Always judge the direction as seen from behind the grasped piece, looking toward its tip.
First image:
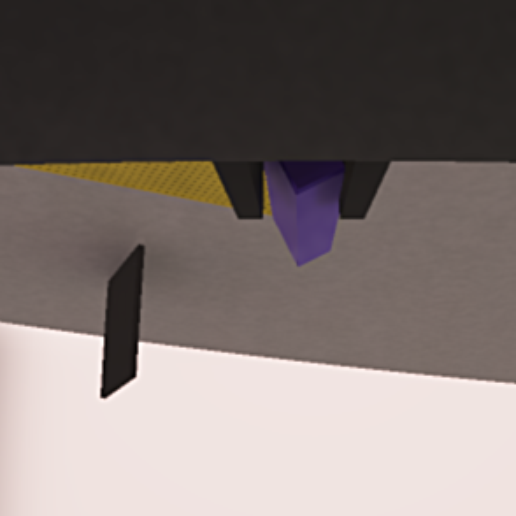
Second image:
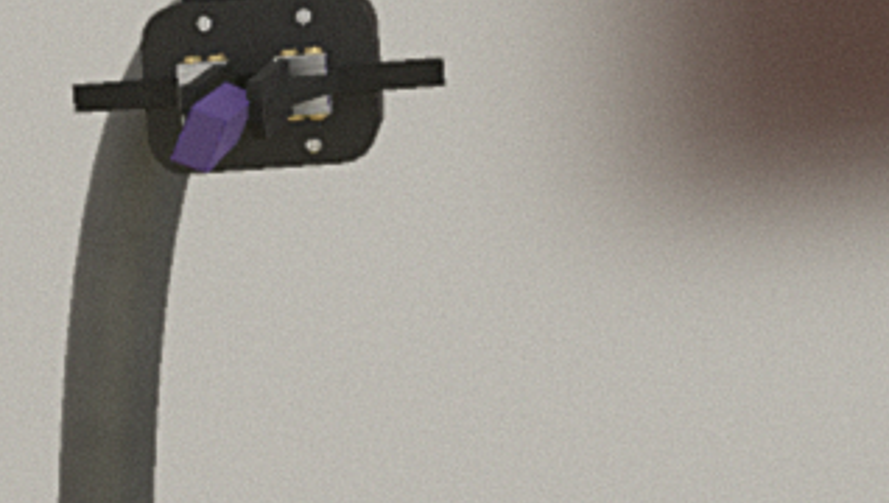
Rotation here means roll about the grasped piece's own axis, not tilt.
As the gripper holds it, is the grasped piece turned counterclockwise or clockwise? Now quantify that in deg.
Counterclockwise, 27 deg
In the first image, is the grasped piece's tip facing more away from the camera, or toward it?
Away
